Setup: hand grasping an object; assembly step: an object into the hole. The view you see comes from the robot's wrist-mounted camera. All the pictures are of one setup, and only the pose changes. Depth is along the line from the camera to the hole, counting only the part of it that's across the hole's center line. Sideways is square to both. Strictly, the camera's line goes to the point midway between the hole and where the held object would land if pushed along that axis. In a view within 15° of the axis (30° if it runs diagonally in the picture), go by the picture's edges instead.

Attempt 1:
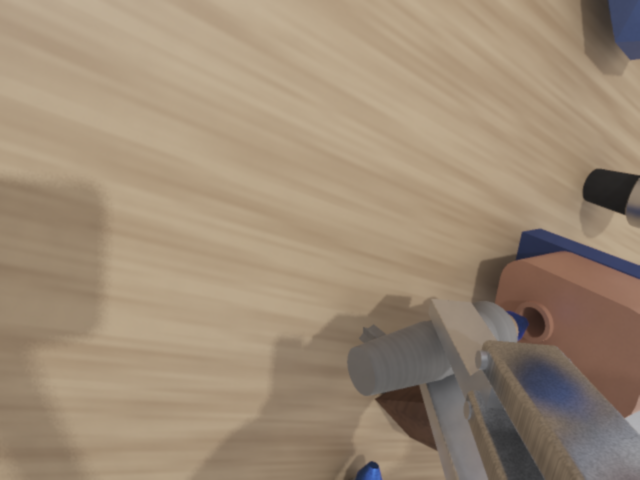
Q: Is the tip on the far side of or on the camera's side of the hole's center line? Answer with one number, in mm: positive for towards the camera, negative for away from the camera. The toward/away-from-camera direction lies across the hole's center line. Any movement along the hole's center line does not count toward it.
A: 2
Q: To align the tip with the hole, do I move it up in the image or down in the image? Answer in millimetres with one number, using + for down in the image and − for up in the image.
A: 1
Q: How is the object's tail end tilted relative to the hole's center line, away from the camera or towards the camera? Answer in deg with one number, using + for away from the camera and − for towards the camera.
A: 0
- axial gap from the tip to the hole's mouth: 7 mm

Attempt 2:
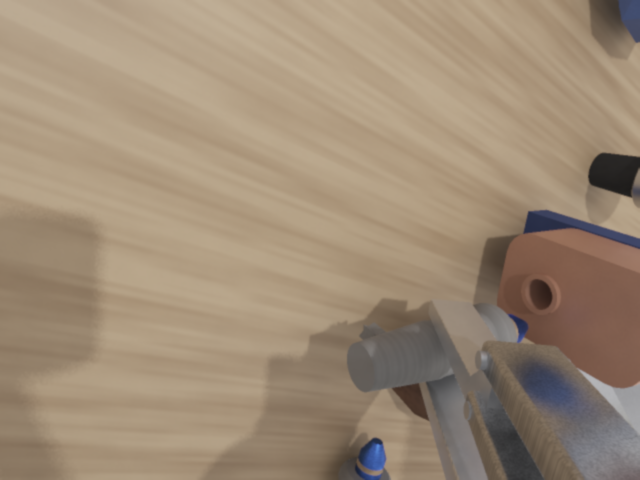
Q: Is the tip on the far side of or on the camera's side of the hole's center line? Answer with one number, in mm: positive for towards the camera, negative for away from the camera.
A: -4
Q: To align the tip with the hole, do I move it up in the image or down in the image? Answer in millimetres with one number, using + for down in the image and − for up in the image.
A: -11
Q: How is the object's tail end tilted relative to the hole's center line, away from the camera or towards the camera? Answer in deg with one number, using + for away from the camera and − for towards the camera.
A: 0
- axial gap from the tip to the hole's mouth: 10 mm

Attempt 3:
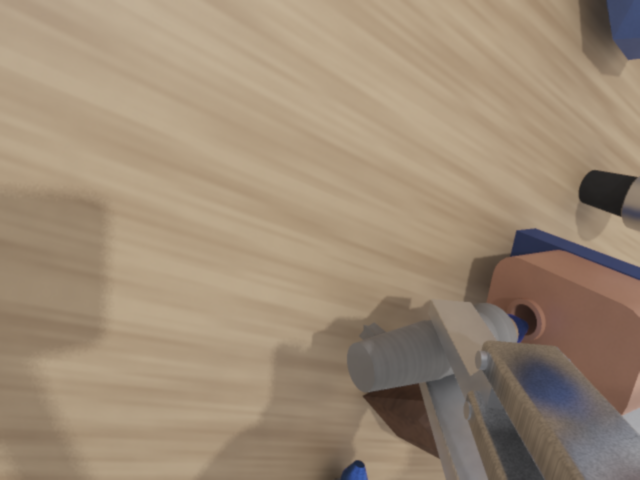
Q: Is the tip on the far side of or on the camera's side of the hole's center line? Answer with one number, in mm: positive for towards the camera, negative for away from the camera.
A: -1
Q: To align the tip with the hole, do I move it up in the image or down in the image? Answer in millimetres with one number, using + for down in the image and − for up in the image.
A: -2
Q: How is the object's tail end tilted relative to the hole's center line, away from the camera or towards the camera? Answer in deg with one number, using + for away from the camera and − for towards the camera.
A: 0
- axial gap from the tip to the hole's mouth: 0 mm

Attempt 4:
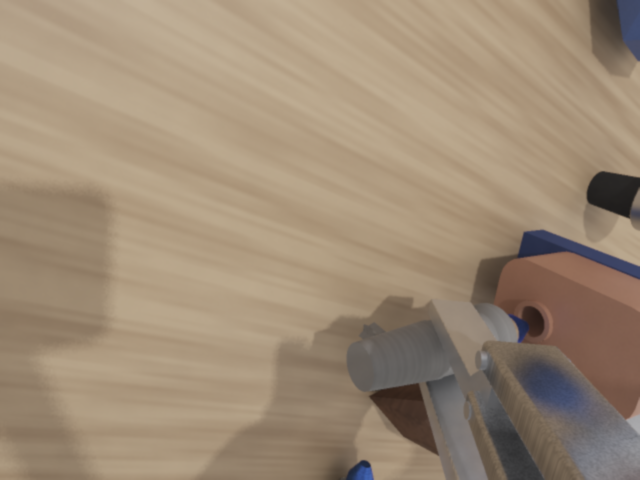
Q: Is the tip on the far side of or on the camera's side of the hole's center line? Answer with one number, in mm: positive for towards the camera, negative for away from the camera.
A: -2
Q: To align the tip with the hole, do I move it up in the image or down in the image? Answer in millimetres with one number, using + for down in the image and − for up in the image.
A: -1
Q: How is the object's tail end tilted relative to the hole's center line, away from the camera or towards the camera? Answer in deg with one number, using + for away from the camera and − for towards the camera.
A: 0
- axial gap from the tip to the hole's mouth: 3 mm

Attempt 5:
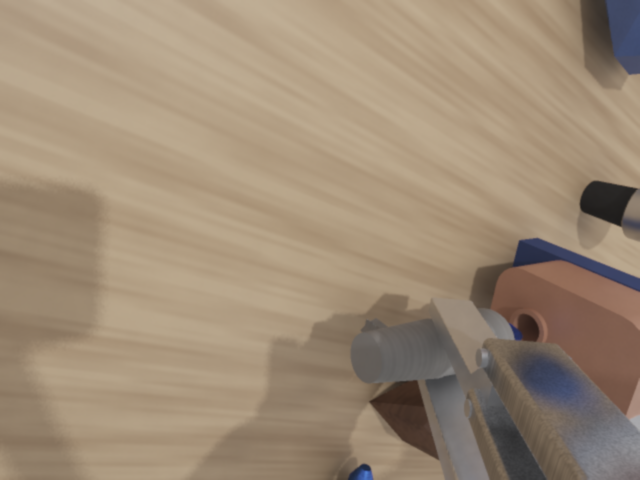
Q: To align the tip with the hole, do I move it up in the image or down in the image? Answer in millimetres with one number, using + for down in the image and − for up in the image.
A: -2
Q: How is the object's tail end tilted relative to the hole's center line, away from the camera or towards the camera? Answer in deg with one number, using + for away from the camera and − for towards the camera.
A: -6
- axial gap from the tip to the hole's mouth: 7 mm

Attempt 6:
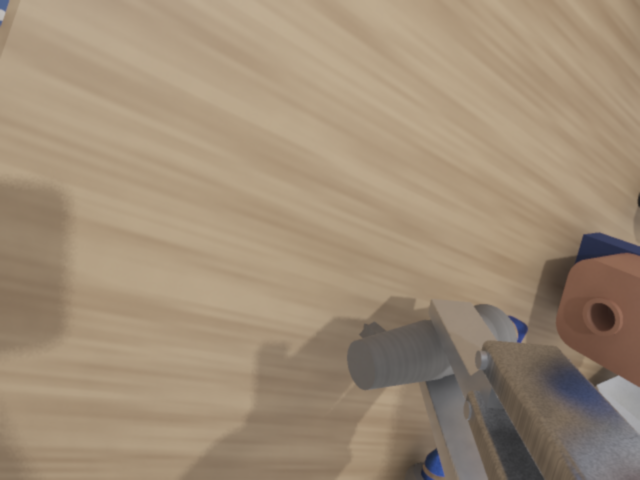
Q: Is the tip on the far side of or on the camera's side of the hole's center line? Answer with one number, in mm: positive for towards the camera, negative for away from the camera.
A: -3
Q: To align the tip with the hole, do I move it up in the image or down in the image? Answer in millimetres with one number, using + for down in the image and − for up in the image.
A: 4
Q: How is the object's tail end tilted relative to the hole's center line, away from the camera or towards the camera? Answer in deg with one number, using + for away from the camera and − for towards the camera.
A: -1
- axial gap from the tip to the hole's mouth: 47 mm

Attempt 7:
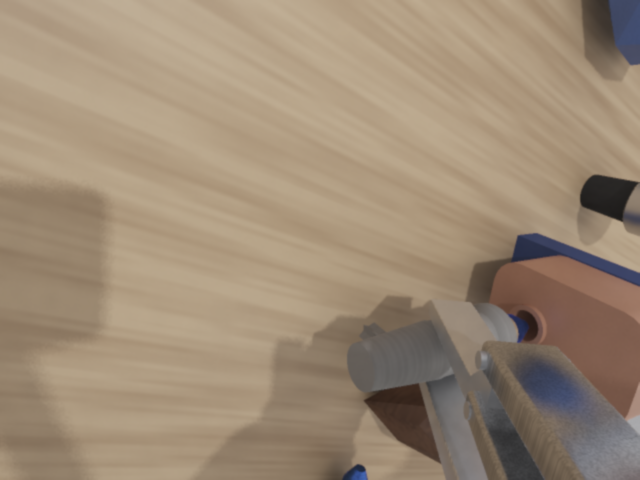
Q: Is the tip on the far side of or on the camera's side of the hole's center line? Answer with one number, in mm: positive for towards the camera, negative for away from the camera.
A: 0
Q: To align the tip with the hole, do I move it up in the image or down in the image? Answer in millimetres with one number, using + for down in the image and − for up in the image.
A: 0
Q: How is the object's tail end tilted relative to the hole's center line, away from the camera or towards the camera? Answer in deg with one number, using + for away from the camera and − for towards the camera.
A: 0
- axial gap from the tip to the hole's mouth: 1 mm

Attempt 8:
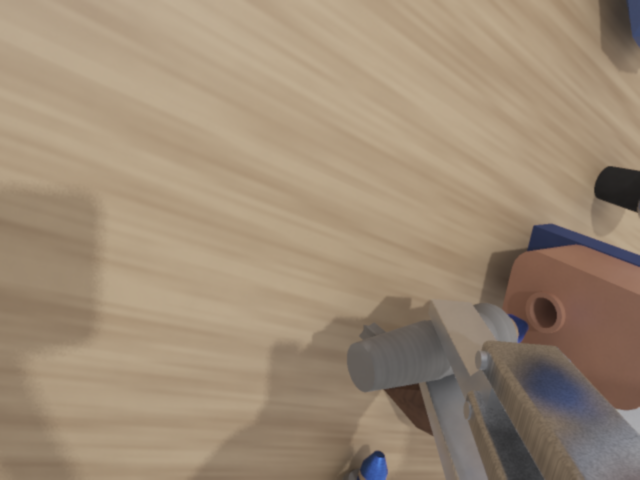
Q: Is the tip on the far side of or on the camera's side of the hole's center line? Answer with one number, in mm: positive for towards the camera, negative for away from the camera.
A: -3
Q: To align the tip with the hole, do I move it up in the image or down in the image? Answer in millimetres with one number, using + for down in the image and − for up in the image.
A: -3
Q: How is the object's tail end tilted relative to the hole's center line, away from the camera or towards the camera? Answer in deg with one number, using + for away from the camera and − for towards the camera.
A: 0
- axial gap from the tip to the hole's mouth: 11 mm
